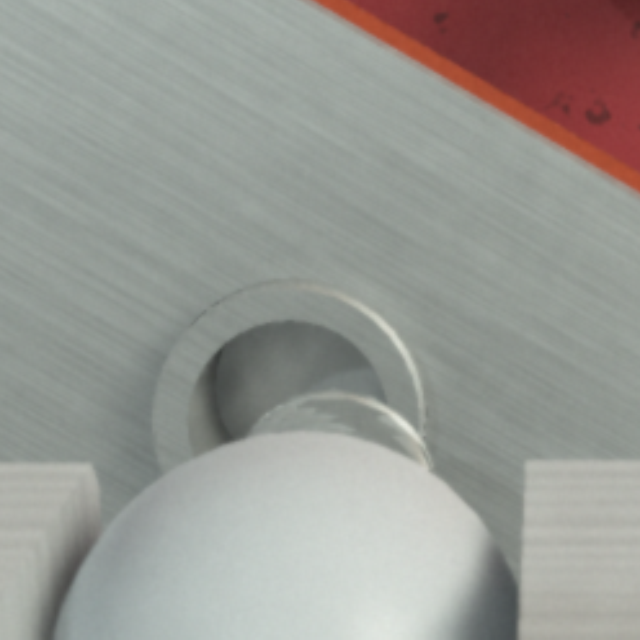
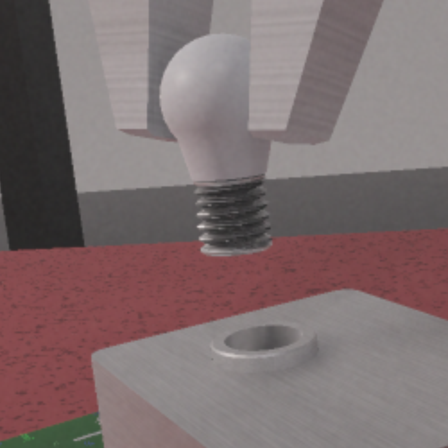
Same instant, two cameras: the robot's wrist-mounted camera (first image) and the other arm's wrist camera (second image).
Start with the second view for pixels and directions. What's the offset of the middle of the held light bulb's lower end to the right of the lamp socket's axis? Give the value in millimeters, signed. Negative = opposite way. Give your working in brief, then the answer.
Leading end at (236, 249), lamp socket at (263, 337)
Gap along the axis ≈ 16.7 mm
Pushed straight in, it lands at (246, 333)
Its miss has a component of 16.6 px left
Scale that way ≈ 5.27 px/mm
Offset = 16.6 / 5.27 = 3.1 mm
=> -3.1
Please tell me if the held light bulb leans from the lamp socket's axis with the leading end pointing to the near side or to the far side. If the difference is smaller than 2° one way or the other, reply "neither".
Near side
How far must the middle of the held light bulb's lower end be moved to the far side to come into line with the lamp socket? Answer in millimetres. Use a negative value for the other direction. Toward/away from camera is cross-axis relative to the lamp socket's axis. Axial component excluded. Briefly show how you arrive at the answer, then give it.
The second view: leading end at (236, 249), lamp socket at (263, 337)
The first view: leading end at (332, 494), lamp socket at (288, 420)
Let g be the gap along the axis, d the offset away from the second view's camera, and s the offset to the right in the second view
s ≈ -3.1 mm
In the second view it looks 16.9 mm out along the axis: 0.95 g + 0.31 d = 16.9
In the first view it looks 4.6 mm across the axis (right is positive): 0.86 d - 0.5 s = 4.6
Solving: g = 16.6 mm, d = 3.5 mm
=> -3.5
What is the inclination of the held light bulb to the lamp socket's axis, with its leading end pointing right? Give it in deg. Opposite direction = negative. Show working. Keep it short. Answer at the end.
Leading end at (236, 249)
30 mm back along its center line: (220, 89)
If it were straight, that would be at (218, 89)
The difference has a component of 2.1 px right
At about 5.47 px/mm, that's 2.1 / 5.47 = 0.4 mm
Its tail end leans asin(0.4 / 30) = 1° that way, so its leading end points left
=> -1
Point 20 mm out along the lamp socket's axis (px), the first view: (254, 489)
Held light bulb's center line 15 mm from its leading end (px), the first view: (315, 576)
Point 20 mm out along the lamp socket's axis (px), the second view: (251, 234)
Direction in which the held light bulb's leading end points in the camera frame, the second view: [0.10, 0.98, 0.15]
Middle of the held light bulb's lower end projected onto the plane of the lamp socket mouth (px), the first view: (350, 437)
